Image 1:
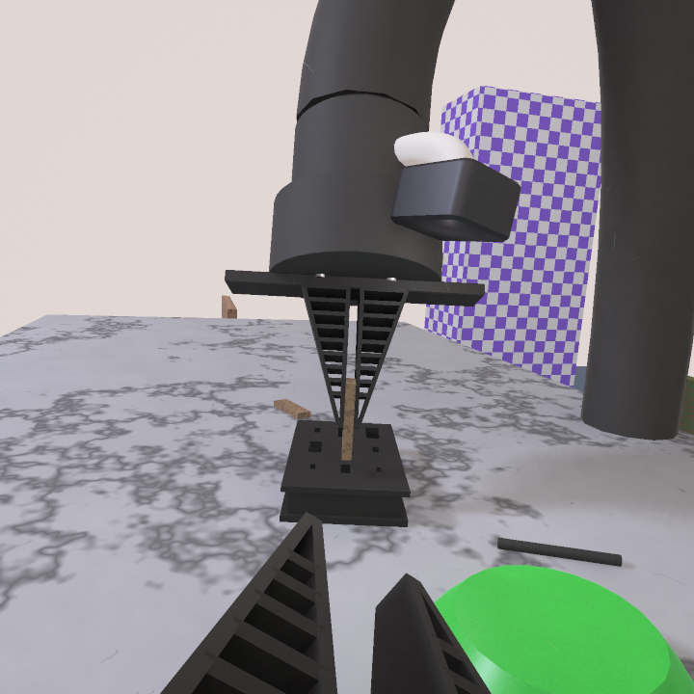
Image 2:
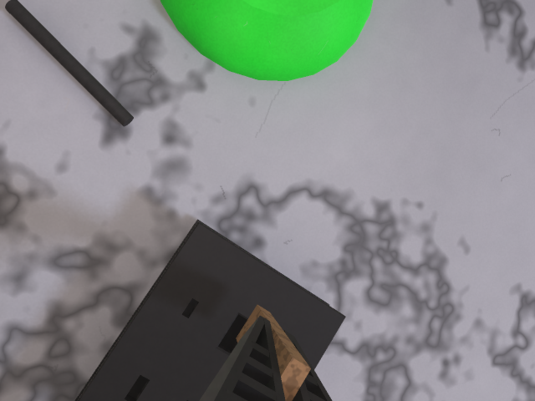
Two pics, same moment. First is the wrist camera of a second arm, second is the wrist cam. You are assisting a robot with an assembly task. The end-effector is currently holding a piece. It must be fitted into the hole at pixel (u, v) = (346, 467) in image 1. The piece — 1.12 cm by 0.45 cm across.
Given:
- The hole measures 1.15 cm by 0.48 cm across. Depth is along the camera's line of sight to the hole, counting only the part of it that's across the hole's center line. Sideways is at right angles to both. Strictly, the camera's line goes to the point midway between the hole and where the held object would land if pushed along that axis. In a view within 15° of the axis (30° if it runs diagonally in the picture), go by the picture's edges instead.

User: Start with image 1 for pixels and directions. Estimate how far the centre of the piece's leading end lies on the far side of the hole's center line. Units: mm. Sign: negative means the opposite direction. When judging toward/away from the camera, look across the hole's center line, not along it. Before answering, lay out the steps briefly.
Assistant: Image 1: tip at x=346, y=455, hole at x=346, y=467
Image 2: tip at x=253, y=325, hole at x=234, y=334
Let g be the gap along the axis, d the offset away from image 1's camera, and s the offset to the right in image 1
s ≈ -0.1 mm
In image 1 it looks 5.7 mm out along the axis: 0.93 g + 0.38 d = 5.7
In image 2 it looks 5.8 mm across the axis (right is positive): -0.81 d - 0.59 s = 5.8
Solving: g = 9.0 mm, d = -7.1 mm
Answer: -7.1
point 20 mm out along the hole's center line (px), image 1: x=348, y=429
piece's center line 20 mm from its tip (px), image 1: x=348, y=415
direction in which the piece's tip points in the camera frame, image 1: [-0.06, 0.98, 0.19]
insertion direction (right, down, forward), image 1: [-0.06, 0.98, 0.19]
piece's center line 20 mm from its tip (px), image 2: x=267, y=353
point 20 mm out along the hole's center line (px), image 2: x=244, y=362
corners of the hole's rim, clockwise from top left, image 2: x=238, y=314, x=251, y=322, x=231, y=354, x=218, y=347
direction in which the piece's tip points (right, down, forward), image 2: [-0.21, 0.01, 0.98]
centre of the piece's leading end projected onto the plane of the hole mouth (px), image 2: x=248, y=315
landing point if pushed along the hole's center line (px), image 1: x=345, y=473
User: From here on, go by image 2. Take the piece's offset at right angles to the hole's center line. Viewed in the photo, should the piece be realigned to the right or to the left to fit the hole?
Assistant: Left
